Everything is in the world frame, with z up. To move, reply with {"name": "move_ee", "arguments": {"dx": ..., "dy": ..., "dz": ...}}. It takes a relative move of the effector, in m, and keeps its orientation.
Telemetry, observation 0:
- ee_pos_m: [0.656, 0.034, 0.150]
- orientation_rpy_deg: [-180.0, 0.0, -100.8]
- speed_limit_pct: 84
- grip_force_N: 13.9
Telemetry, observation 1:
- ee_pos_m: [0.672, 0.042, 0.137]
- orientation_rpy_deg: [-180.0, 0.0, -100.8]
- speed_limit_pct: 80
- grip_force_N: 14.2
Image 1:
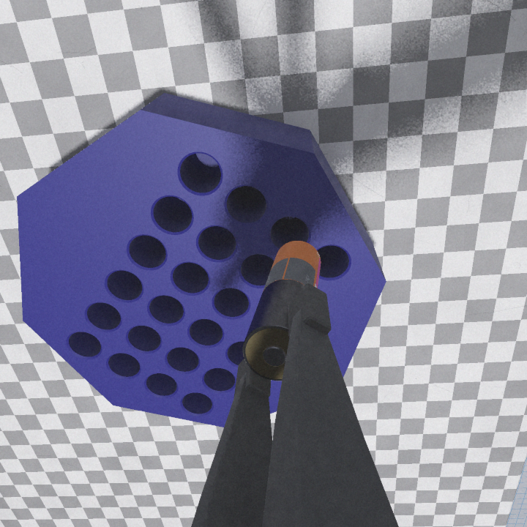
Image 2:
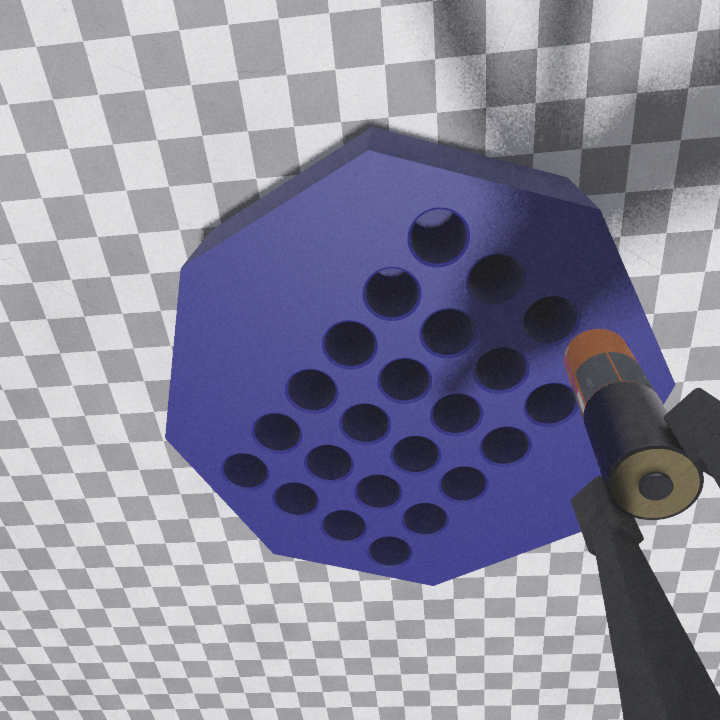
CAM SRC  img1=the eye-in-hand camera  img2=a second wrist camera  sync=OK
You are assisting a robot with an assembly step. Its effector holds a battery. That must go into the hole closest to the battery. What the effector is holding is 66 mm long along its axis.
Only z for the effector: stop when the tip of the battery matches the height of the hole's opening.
{"name": "move_ee", "arguments": {"dx": 0.000, "dy": 0.000, "dz": -0.041}}
